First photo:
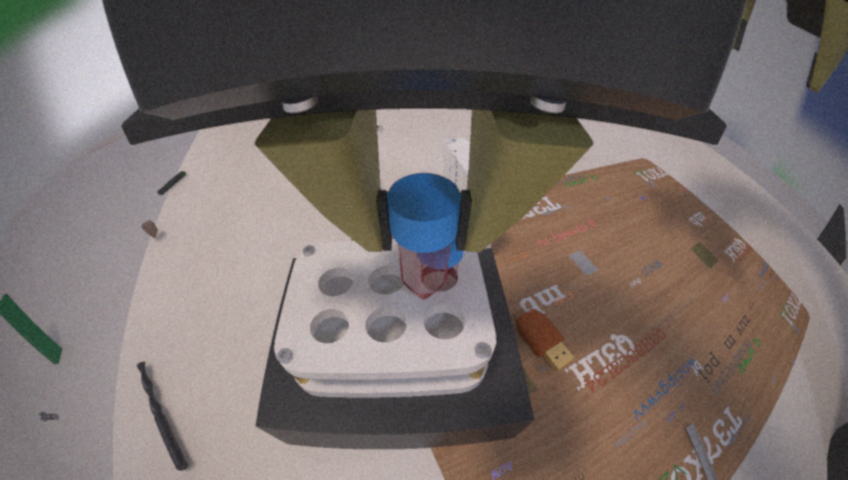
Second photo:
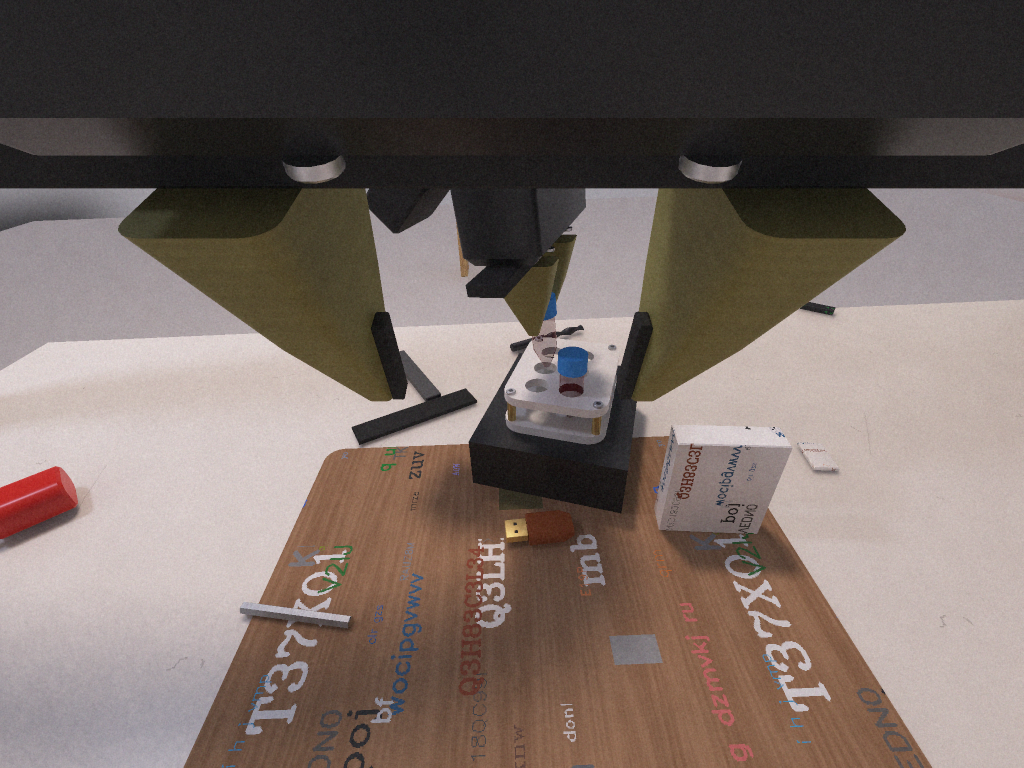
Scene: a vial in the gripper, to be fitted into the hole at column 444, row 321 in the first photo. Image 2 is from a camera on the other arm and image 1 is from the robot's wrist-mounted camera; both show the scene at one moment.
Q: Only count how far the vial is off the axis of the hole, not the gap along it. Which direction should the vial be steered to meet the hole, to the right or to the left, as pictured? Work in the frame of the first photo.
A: It should be steered to the right.

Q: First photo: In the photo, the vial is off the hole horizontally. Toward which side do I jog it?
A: The right side

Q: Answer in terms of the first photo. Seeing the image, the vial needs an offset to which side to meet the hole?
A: The right

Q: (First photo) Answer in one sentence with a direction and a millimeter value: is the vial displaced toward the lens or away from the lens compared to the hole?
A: It is displaced 3.6 mm away from the lens.

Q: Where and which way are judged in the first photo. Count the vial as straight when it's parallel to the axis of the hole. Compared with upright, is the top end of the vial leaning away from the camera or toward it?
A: toward
